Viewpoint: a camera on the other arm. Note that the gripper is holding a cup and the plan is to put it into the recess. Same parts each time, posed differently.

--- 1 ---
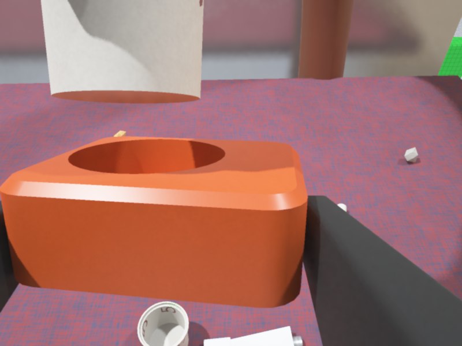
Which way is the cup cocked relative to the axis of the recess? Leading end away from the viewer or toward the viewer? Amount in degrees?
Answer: 9.3° toward
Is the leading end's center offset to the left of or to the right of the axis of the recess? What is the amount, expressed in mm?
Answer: 3.9 mm left
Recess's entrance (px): (150, 153)
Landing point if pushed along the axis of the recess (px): (133, 162)

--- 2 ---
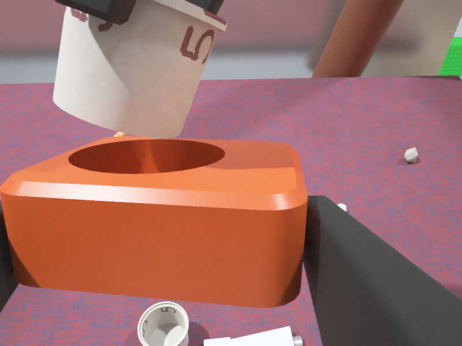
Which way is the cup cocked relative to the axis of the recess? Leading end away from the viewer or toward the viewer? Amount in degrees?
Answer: 6.9° away
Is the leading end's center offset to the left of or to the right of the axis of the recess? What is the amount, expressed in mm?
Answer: 6.4 mm left
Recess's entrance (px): (150, 153)
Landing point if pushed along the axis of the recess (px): (123, 152)

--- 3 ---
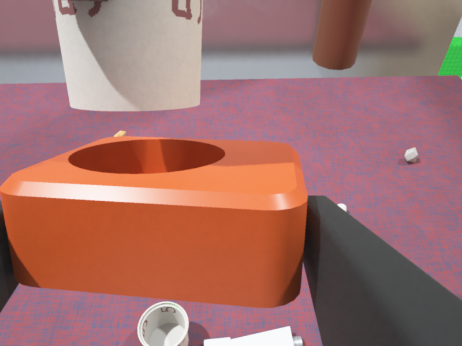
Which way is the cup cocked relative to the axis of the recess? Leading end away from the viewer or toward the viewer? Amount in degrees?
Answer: 0.2° away
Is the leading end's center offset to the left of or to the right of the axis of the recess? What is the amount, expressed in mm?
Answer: 2.3 mm left
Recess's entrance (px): (150, 153)
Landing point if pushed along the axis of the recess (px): (140, 152)

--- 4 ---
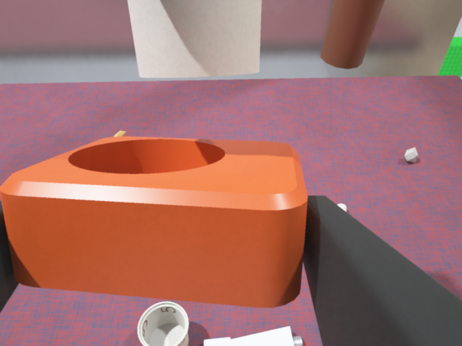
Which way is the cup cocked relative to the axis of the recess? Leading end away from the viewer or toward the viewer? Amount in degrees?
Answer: 1.4° away
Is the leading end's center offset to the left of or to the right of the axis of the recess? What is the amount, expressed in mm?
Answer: 13.1 mm right
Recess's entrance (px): (150, 153)
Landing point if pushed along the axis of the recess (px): (200, 147)

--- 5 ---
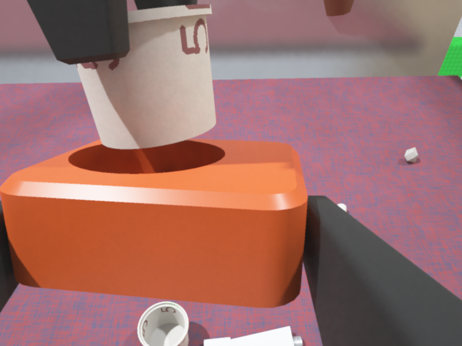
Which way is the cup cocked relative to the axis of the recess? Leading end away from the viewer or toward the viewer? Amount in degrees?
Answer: 4.8° away
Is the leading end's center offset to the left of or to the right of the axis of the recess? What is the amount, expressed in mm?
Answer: 2.8 mm right
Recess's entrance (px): (150, 153)
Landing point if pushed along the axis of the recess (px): (160, 147)

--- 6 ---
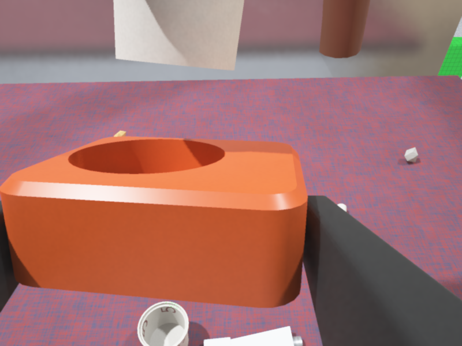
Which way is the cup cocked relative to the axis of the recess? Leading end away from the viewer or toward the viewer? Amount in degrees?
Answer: 1.2° away
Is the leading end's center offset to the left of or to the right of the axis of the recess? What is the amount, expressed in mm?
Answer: 7.5 mm right
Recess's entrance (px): (150, 153)
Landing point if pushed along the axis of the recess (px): (178, 145)

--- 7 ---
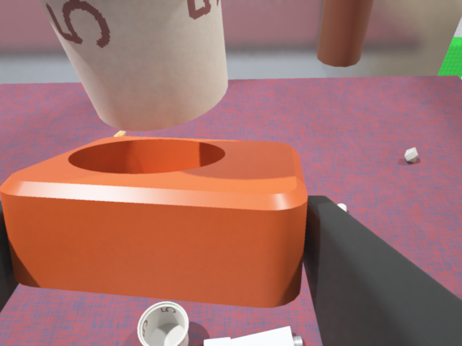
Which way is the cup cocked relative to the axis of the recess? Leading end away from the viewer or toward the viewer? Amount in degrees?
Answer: 25.8° away
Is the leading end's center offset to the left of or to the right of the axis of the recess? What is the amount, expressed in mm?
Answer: 3.5 mm right
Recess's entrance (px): (150, 153)
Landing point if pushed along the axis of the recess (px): (164, 157)

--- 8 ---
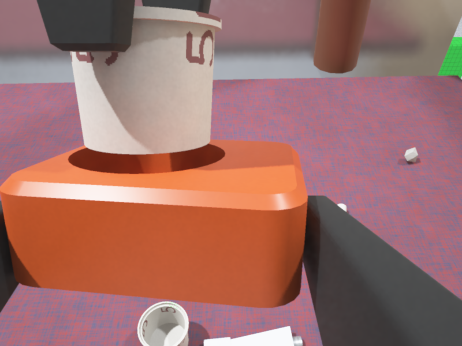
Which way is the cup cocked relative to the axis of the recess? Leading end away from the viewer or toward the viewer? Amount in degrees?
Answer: 0.0°
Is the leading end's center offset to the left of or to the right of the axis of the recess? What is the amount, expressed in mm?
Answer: 0.0 mm
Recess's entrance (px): (150, 153)
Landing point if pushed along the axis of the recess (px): (150, 153)
